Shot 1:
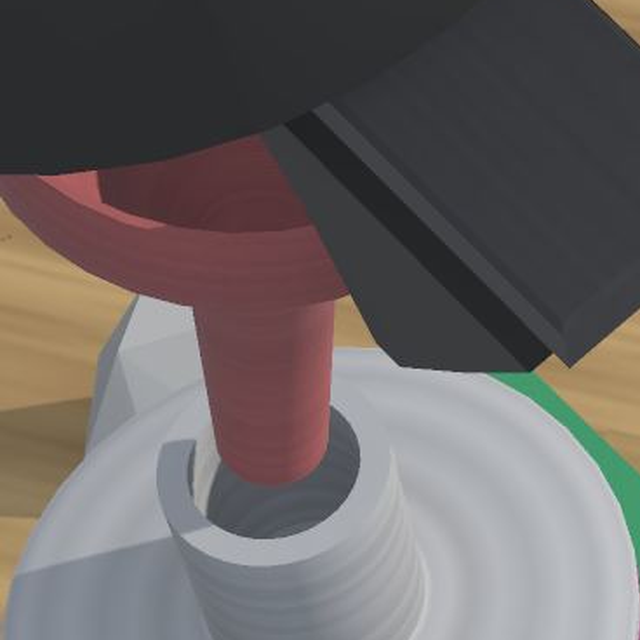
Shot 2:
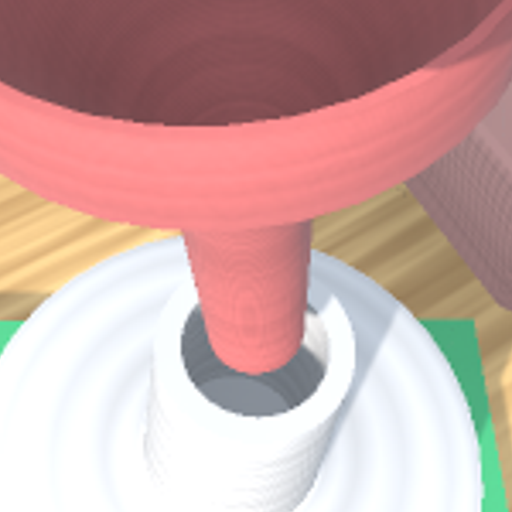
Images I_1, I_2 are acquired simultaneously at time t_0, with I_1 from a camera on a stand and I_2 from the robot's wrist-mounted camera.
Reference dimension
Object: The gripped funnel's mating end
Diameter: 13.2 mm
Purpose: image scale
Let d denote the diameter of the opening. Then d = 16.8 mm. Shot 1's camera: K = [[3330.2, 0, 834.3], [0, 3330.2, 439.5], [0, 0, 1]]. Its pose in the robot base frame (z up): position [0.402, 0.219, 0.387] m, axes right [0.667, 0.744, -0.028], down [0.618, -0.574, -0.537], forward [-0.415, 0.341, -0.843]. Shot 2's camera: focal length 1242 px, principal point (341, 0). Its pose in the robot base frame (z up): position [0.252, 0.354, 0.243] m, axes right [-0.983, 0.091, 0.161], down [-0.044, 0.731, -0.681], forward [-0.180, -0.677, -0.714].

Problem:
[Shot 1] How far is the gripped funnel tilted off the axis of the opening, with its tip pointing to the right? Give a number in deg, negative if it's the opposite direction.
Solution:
-7
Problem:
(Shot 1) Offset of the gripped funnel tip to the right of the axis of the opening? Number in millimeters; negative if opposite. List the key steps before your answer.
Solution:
Tip at (271, 436), opening at (273, 464)
Gap along the axis ≈ 5.2 mm
Pushed straight in, it lands at (281, 465)
Its miss has a component of 6.8 px to the right
Scale that way ≈ 10.51 px/mm
Offset = 6.8 / 10.51 = 0.6 mm
Answer: 0.6
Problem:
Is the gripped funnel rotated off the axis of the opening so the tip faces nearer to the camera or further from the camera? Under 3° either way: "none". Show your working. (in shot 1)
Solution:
If it were straight, the gripped funnel would be seen about 34° from end-on
It's seen about 28° from end-on
Its top leans 34 - 28 = 6° nearer to the camera, so its tip points further from the camera
Answer: further
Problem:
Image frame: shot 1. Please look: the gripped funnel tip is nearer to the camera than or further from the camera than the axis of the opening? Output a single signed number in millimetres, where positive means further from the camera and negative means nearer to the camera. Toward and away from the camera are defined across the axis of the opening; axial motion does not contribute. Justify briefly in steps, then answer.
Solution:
Shot 1: tip at (271, 436), opening at (273, 464)
Shot 2: tip at (256, 326), opening at (256, 345)
Let g be the gap along the axis, d the offset away from shot 1's camera, and s the offset to the right in shot 1
s ≈ 0.6 mm
In shot 1 it looks 2.6 mm out along the axis: 0.56 g + 0.83 d = 2.6
In shot 2 it looks -0.4 mm across the axis (right is positive): 0.99 d - 0.13 s = -0.4
Solving: g = 5.1 mm, d = -0.3 mm
Answer: -0.3
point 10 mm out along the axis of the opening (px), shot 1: (255, 408)
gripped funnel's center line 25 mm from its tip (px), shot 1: (263, 303)
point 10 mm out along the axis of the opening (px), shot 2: (266, 300)
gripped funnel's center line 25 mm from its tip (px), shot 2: (246, 211)
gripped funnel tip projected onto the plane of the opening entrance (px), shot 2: (251, 349)
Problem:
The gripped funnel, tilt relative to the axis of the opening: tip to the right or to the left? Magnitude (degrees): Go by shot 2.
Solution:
right, 8°
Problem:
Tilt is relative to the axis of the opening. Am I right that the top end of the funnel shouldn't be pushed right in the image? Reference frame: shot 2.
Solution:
No
